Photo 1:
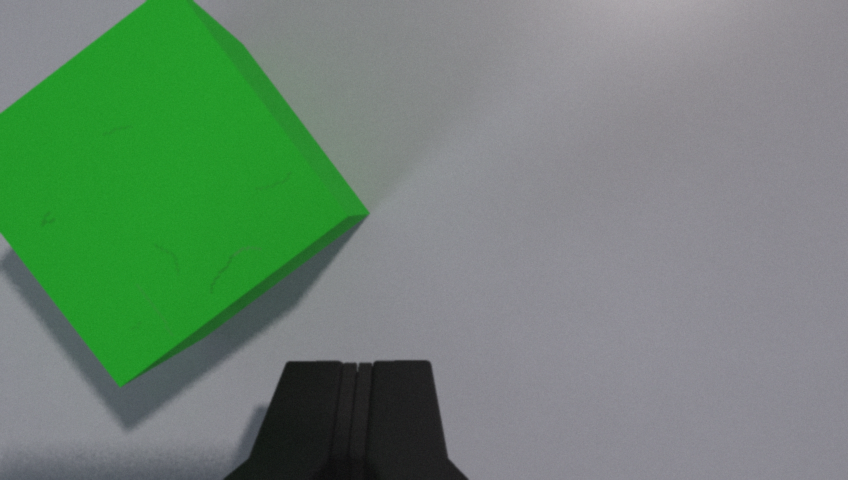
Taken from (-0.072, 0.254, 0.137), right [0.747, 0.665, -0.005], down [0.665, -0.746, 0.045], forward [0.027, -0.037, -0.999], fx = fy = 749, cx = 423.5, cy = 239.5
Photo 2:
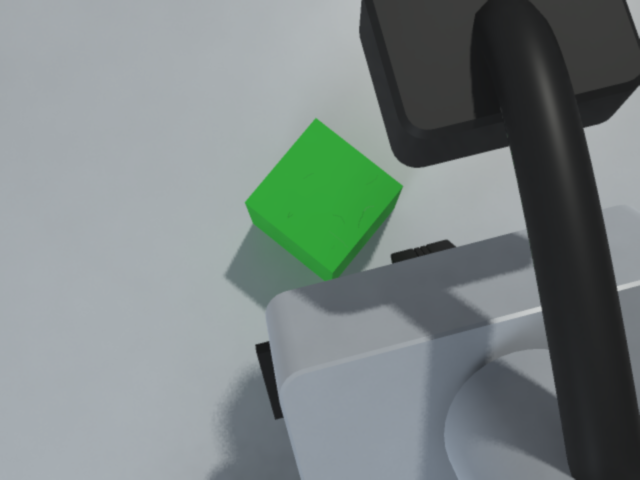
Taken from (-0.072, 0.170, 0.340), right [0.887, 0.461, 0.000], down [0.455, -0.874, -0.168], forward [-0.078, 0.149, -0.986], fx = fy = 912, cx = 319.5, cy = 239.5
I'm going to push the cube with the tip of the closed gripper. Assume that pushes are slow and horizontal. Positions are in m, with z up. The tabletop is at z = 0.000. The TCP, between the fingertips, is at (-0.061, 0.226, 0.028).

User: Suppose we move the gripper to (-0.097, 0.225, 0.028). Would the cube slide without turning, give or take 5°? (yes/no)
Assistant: no
